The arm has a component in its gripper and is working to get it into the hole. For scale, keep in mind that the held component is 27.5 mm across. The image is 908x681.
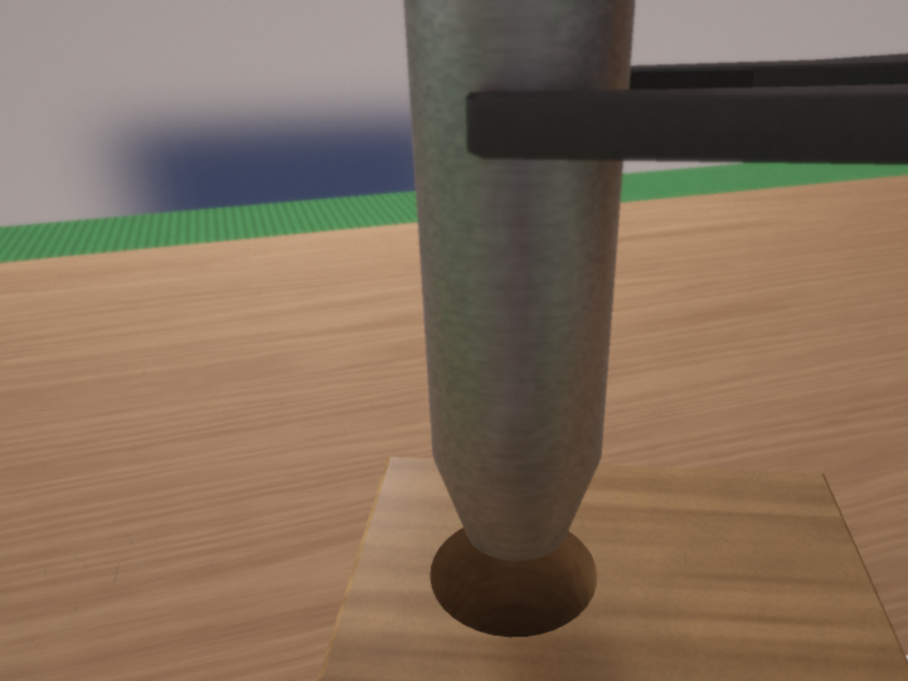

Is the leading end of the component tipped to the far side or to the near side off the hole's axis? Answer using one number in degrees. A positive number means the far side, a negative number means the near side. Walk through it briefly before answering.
Leading end at (516, 528)
50 mm back along its center line: (517, 241)
If it were straight, that would be at (519, 253)
The difference has a component of 13.4 px to the far side
At about 2.75 px/mm, that's 13.4 / 2.75 = 4.9 mm
Its rear end leans asin(4.9 / 50) = 6° that way, so its leading end points to the near side
So: -6
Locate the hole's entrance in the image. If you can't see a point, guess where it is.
(513, 570)
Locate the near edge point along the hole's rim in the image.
(512, 637)
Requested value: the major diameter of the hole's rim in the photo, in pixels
167 px
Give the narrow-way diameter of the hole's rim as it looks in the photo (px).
121 px
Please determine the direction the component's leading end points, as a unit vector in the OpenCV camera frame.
[0.02, 0.86, 0.52]
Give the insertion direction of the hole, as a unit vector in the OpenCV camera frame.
[0.02, 0.80, 0.60]
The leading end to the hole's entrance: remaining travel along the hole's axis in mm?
10.4 mm
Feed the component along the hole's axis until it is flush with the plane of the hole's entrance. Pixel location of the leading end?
(515, 570)
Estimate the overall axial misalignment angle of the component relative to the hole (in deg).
6°
